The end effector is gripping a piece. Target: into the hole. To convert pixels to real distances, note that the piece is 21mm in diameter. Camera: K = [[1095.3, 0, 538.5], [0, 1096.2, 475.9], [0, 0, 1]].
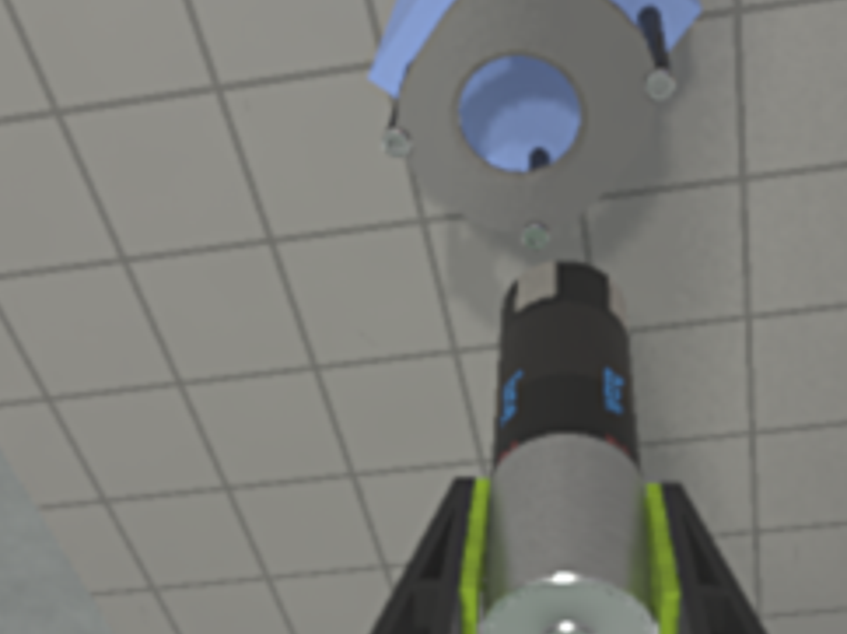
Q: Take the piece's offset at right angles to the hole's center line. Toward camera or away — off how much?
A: 14.0 mm away from the camera.
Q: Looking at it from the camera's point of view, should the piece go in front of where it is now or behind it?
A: front
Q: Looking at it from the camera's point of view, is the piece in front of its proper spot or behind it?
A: behind
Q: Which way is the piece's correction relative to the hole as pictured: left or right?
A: Left
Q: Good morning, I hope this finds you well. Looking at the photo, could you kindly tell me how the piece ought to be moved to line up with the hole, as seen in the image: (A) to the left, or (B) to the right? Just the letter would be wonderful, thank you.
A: A
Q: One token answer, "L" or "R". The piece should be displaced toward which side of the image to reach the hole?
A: L
